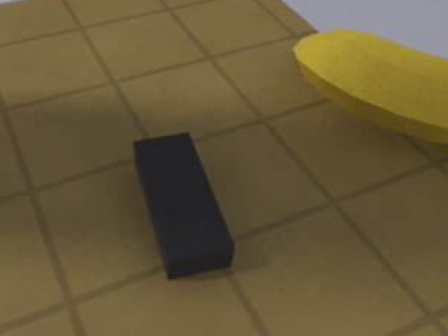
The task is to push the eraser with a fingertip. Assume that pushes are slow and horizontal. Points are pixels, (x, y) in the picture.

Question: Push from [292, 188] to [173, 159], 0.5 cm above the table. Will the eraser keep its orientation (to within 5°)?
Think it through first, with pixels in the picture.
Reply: In the picture, it goes mostly left.
The center of mass is at [179, 200].
The push's line passes above the center of mass.
Pushing left, above the center of mass, turns it counterclockwise.
Answer: No
